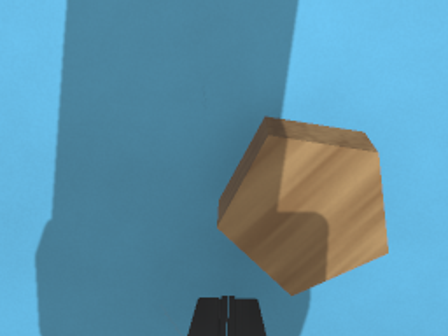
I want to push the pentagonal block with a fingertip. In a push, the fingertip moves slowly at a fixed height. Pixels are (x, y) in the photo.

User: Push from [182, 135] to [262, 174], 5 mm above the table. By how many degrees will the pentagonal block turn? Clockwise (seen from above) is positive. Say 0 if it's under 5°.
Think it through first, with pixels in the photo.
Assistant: In the photo, it goes mostly right.
The center of mass is at [305, 200]. Projected to the push's height, it's at [303, 196].
The push's line passes through the center of mass.
Pushing right, through the center of mass, slides it with almost no turn.
Answer: 0
